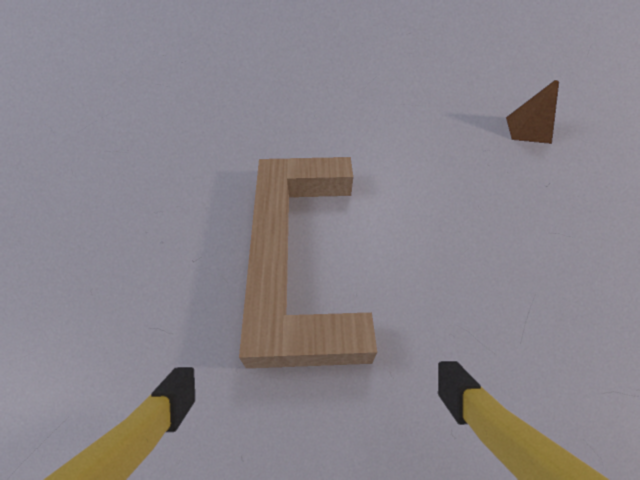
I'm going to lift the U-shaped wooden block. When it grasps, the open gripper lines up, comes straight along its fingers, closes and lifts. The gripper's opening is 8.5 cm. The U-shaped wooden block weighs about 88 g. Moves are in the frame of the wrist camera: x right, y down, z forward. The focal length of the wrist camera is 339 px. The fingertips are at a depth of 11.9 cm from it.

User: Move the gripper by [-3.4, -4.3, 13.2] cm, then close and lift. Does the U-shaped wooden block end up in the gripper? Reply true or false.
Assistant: true

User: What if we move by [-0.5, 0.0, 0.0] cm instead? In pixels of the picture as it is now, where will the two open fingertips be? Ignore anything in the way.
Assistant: [182, 384] and [424, 378]
